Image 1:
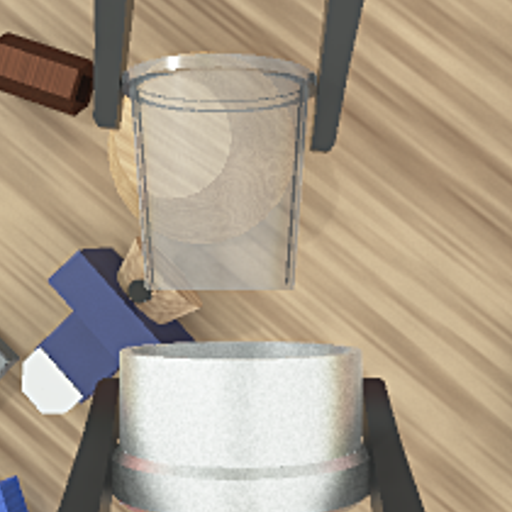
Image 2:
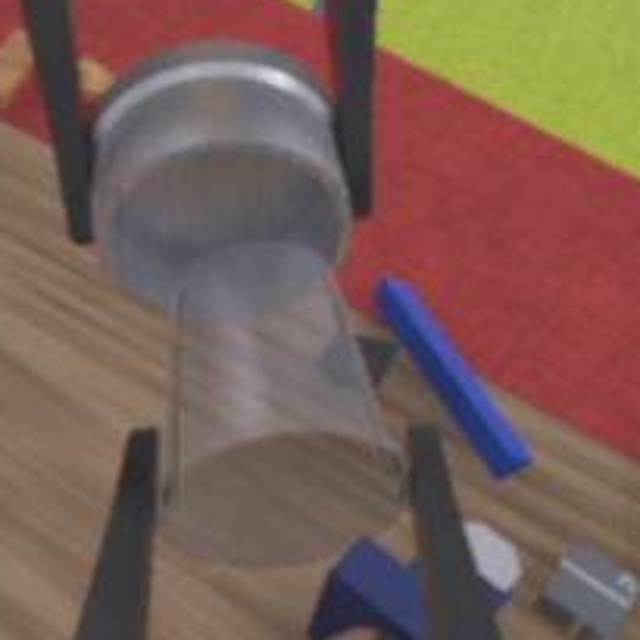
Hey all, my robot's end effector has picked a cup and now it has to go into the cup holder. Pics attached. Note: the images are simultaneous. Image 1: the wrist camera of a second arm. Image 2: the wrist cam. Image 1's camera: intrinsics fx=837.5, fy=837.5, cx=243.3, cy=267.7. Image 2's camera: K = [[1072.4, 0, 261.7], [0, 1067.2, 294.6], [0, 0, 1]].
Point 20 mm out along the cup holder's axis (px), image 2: (237, 338)
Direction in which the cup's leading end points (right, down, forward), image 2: [-0.11, -0.74, 0.67]
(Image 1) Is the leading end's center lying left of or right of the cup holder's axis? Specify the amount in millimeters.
3.5 mm left
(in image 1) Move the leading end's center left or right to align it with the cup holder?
Right
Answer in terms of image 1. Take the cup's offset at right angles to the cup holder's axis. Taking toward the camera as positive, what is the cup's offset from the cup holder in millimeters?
-3.3 mm
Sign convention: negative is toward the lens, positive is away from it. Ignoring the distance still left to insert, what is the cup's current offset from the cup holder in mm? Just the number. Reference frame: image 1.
3.3
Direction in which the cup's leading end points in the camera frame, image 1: [0.00, 1.00, -0.02]
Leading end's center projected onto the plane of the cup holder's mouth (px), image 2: (248, 253)
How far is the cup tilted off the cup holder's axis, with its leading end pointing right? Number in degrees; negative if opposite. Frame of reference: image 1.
0
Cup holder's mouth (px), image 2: (225, 241)
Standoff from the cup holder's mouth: 10.0 mm
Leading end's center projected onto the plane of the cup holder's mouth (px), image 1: (220, 347)
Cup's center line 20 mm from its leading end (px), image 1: (219, 174)
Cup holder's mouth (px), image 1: (240, 349)
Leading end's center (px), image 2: (254, 299)
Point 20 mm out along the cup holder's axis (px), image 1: (240, 230)
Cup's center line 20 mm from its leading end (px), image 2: (270, 405)
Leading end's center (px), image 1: (220, 290)
